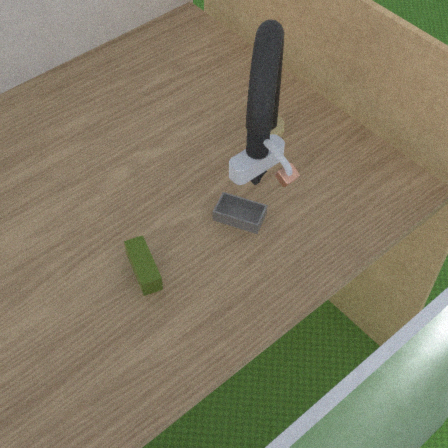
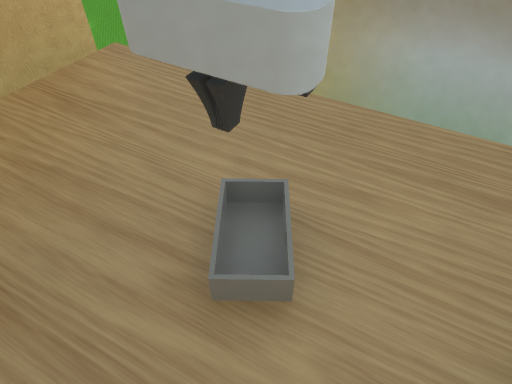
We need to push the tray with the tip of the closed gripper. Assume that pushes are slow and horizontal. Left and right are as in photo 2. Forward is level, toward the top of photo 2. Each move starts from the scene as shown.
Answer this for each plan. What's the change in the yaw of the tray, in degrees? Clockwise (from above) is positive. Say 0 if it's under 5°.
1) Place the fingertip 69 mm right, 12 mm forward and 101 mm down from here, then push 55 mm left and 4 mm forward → -38
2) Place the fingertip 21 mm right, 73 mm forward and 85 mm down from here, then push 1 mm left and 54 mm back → 0
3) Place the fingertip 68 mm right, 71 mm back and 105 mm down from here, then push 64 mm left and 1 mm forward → 42
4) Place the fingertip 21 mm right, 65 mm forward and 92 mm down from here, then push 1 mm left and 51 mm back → 0
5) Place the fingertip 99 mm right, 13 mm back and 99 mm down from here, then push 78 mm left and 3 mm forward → -24
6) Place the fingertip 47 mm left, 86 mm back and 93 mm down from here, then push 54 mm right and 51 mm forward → -14
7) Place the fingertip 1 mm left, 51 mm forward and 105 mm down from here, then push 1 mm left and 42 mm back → -13
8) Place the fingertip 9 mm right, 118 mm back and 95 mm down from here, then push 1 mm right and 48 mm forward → 0
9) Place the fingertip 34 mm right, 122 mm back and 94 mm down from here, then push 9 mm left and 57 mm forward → 0
